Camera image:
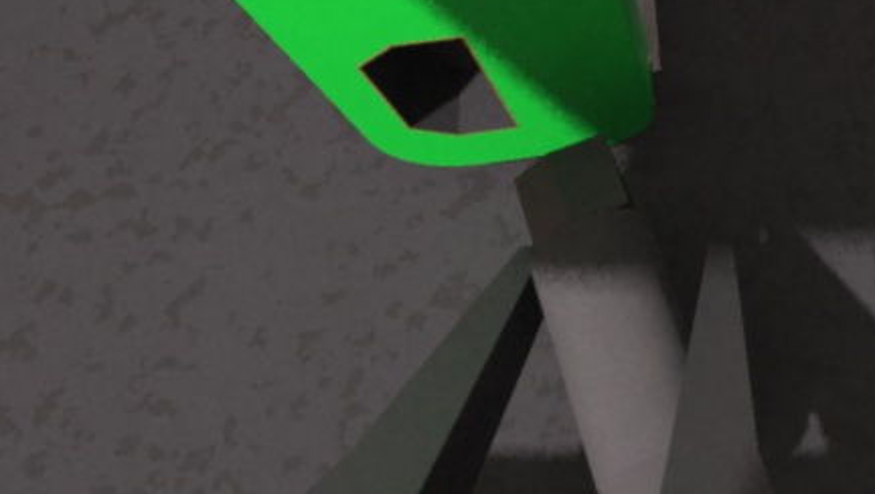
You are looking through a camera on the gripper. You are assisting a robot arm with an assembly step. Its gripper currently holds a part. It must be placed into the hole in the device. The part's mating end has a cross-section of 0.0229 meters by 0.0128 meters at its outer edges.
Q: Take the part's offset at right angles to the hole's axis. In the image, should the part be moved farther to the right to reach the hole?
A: No

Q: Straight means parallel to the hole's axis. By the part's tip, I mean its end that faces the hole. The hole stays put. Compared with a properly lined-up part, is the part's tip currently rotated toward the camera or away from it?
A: The tip is rotated 5° away from the camera.

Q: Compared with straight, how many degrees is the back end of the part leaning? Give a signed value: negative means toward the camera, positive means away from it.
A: -5°

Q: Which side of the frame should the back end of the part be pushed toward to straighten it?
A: Left

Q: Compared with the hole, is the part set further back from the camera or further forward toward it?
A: Further back
